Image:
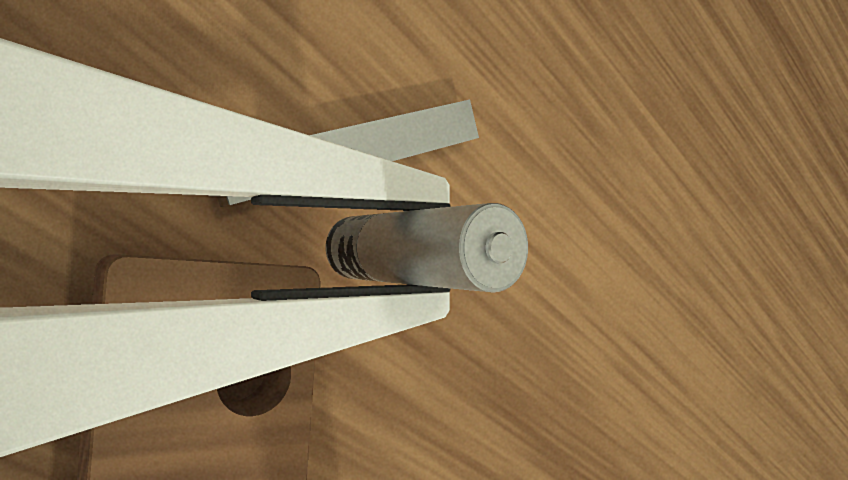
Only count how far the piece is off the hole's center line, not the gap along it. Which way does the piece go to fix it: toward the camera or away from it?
Toward the camera, 12 mm.

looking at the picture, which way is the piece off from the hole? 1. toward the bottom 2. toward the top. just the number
2

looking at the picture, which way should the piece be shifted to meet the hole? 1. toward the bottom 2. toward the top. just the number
1
